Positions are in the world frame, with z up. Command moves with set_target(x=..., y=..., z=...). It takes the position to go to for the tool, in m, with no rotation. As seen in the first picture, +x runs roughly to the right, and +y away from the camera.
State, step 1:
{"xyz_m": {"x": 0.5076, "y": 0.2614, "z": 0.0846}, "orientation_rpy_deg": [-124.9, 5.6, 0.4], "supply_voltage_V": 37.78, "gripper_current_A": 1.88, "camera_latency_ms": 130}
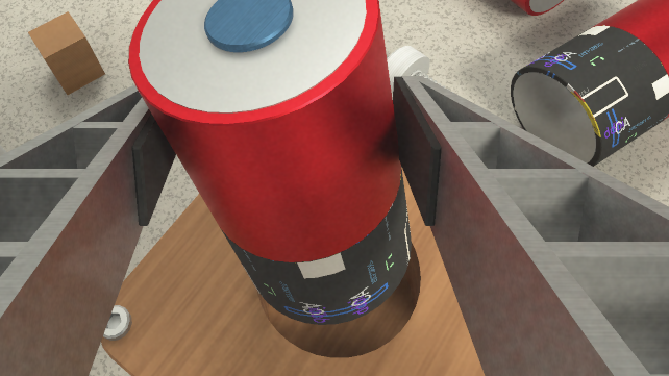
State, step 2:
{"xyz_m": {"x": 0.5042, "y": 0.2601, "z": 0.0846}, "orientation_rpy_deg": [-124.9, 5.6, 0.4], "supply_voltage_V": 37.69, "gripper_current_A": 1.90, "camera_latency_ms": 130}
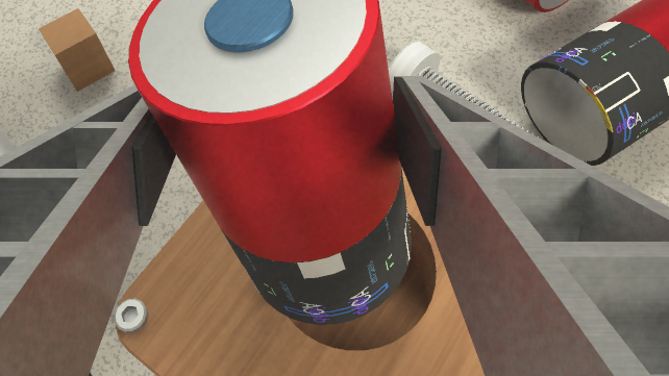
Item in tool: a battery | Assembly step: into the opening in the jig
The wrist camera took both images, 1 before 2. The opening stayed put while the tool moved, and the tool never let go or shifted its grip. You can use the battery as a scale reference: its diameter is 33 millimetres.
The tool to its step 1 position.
set_target(x=0.5076, y=0.2614, z=0.0846)
